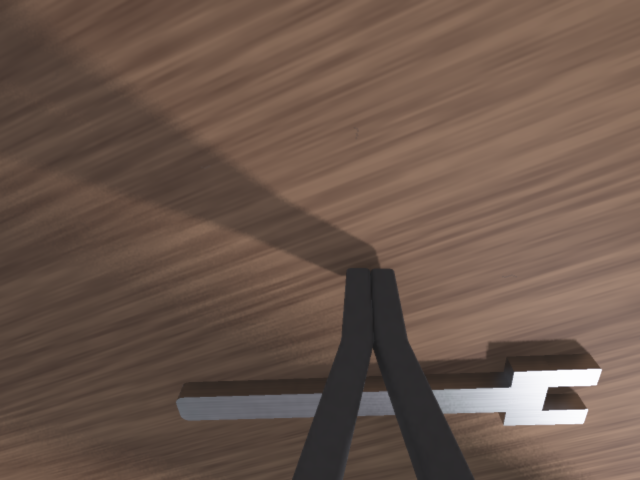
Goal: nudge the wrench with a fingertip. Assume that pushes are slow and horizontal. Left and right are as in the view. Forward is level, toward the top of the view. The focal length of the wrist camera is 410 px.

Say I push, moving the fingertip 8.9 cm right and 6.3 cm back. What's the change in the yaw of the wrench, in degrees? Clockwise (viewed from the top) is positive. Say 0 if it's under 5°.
20
